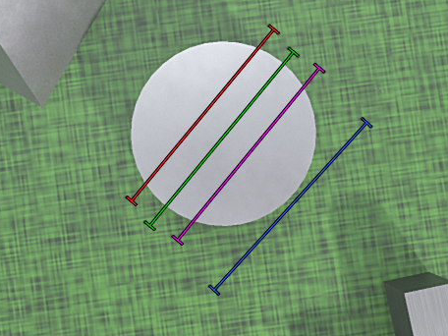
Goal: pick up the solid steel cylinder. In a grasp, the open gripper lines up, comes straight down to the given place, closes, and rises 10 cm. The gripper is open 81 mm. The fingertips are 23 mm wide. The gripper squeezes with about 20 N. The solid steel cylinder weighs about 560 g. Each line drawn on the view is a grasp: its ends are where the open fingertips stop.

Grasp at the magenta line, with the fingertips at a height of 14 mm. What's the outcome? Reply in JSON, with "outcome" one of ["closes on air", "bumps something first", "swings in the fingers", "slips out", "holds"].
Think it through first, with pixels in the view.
Open fingertips: [177, 240] and [319, 68]
Way in: clear.
The fingers overlap it by 9 mm from their tips.
Width at the pads: 63 mm
Once gripped, the pads press on it head-on.
Weight: about 560 g
Center of mass: [223, 136], 11 mm horizontally from the middle of where it's gripped
The pads can hold that.
Answer: {"outcome": "holds"}
